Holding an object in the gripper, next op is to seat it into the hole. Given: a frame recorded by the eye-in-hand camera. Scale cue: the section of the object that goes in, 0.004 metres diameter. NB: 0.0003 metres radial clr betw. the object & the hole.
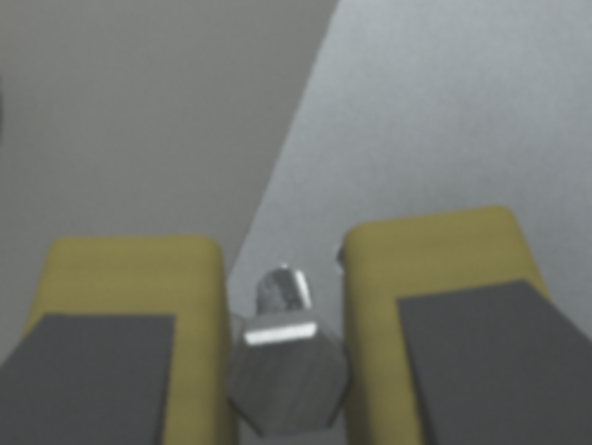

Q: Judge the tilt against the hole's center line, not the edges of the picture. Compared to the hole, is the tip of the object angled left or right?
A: Left.
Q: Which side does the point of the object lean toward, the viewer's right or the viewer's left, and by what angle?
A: The viewer's left, 12.7°
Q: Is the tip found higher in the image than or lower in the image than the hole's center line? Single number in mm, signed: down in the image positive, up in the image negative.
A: 0.5
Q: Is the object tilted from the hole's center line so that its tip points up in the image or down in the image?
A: Up
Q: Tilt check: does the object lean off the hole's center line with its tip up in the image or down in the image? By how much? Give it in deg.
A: Up, 9.8°
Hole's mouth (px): (354, 257)
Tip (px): (283, 290)
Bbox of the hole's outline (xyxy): [336, 239, 372, 274]
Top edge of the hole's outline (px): (353, 239)
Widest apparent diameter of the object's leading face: 54 px
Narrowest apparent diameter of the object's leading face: 49 px
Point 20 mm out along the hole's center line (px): (328, 267)
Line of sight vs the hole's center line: 8.0°
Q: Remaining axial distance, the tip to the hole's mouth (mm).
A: Hard to tell from nearly end-on: roughly 40 to 51 mm. A side view would settle it.
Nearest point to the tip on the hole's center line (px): (280, 283)
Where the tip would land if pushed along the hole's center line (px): (355, 261)
